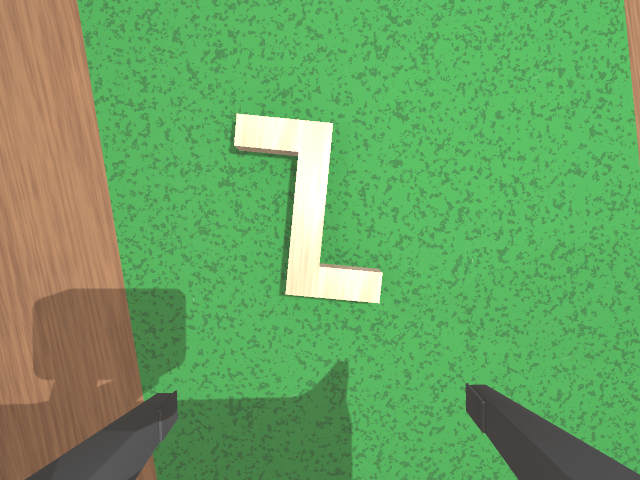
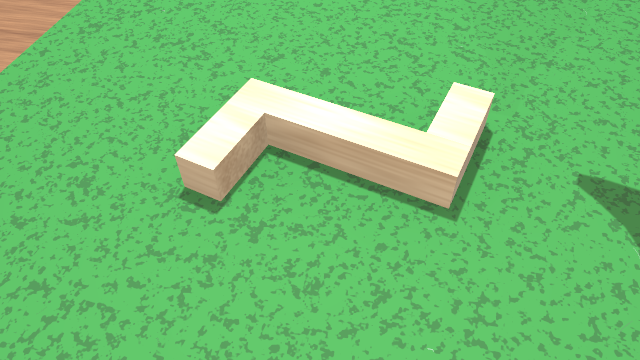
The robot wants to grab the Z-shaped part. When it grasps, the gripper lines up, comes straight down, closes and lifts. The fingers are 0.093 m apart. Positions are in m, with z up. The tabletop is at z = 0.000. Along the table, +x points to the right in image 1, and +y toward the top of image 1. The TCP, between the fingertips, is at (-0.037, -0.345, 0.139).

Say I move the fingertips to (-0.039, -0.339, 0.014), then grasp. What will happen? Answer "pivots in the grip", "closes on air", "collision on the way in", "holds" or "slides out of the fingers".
slides out of the fingers

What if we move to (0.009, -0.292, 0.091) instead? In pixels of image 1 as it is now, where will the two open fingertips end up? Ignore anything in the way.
(319, 233) and (535, 228)

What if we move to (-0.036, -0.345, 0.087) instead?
(218, 352) and (427, 347)

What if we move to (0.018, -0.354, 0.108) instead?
(342, 391) and (575, 384)
